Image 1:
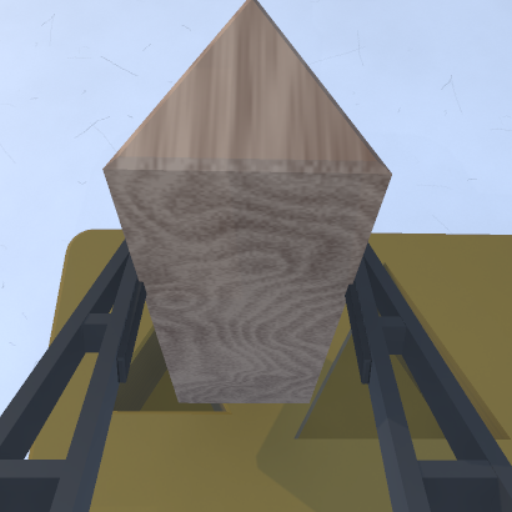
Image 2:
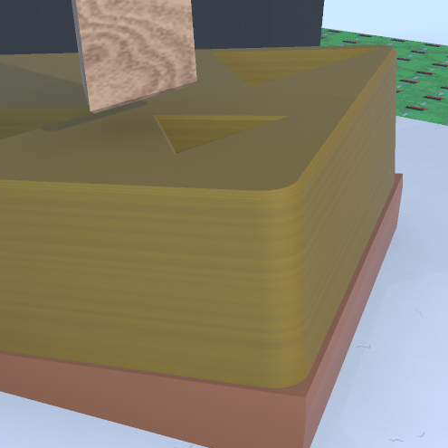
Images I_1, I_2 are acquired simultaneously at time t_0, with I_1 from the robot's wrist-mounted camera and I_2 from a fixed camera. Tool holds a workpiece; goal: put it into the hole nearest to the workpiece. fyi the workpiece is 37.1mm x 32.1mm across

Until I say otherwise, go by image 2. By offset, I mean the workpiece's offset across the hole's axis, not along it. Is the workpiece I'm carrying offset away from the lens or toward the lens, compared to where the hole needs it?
It's offset away from the lens.

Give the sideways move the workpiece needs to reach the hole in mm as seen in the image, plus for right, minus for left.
+22.0 mm
